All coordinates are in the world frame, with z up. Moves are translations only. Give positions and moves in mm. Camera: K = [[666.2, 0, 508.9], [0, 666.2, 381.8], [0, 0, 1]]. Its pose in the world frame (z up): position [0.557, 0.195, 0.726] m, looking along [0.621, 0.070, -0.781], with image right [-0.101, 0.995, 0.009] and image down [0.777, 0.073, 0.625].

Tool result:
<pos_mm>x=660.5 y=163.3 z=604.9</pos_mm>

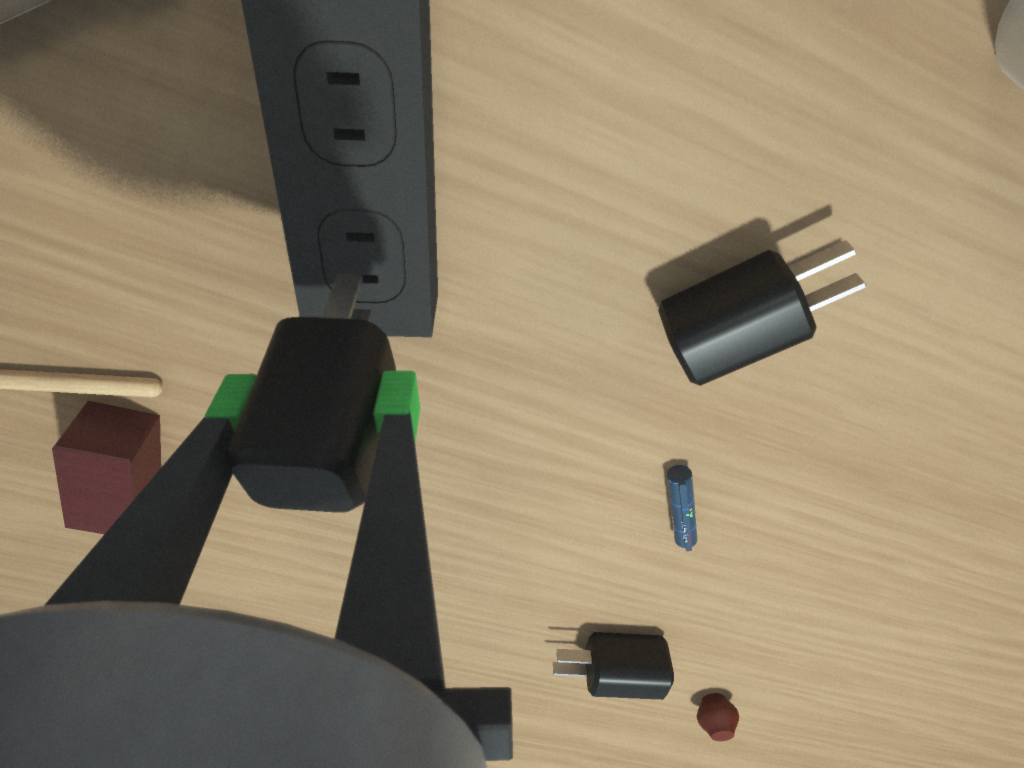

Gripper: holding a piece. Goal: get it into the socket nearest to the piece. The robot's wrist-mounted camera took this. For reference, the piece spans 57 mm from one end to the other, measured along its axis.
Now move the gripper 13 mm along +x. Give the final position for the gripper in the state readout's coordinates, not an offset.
x=673.5 y=163.3 z=604.9
